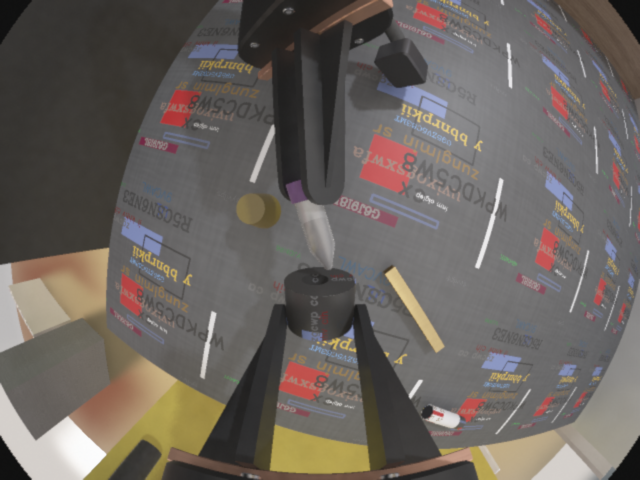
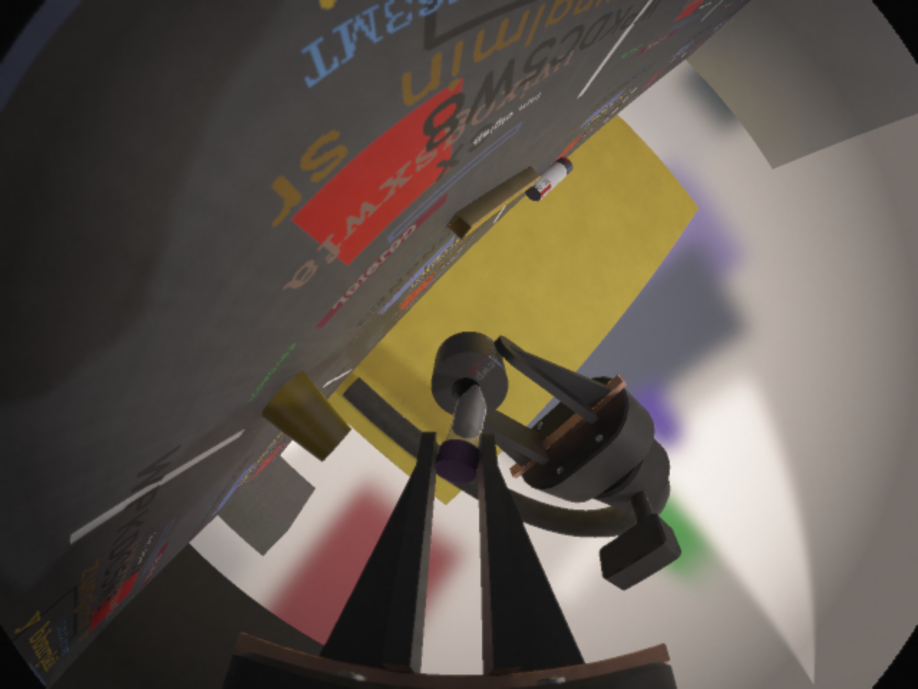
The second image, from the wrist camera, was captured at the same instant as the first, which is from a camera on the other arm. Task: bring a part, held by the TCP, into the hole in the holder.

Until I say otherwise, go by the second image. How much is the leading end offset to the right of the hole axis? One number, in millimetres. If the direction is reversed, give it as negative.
5.0
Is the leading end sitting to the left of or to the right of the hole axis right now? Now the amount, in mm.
5.0 mm right
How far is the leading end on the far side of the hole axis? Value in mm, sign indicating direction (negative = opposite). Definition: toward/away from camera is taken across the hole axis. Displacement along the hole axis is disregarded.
-5.2
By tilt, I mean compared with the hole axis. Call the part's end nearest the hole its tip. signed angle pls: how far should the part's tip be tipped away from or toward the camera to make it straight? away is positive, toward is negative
+12°
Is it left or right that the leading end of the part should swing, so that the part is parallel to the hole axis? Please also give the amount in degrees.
12 degrees left
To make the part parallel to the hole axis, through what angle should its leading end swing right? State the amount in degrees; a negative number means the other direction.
-12
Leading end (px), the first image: (328, 268)
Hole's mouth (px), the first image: (315, 279)
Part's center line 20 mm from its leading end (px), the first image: (317, 232)
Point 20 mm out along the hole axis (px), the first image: (314, 242)
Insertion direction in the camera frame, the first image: [0.00, 0.97, 0.24]
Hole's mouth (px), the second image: (465, 390)
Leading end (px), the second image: (476, 387)
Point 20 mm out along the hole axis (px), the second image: (466, 414)
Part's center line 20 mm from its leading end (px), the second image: (468, 419)
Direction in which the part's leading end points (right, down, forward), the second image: [0.20, -0.58, 0.79]
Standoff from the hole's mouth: 6.2 mm
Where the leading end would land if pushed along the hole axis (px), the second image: (475, 380)
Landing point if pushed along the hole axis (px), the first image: (328, 279)
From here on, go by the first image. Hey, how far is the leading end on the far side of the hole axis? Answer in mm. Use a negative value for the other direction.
0.0
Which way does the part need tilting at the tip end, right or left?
Left
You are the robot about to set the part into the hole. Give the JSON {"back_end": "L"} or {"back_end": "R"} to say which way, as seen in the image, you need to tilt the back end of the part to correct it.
{"back_end": "R"}
